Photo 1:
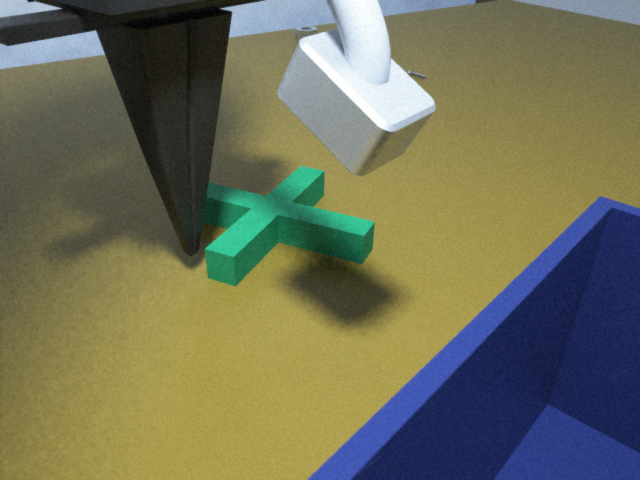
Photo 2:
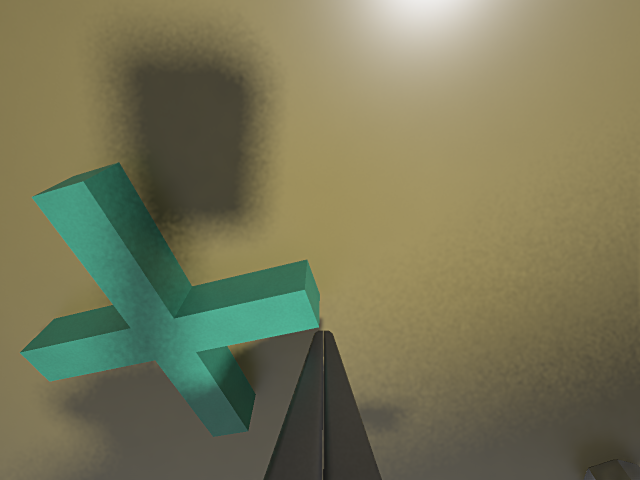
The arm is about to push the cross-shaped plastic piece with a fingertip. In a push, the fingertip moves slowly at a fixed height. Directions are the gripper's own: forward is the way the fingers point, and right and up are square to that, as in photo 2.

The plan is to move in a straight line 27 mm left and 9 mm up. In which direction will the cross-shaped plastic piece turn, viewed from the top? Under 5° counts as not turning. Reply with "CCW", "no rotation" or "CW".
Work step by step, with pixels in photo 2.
The push goes from (323, 334) to (248, 314).
In photo 2, it goes mostly left.
The center of mass is at (174, 322). Projected to the push's height, it's at (170, 328).
The push's line passes above the center of mass.
Pushing left, above the center of mass, turns it counterclockwise.
Answer: CCW
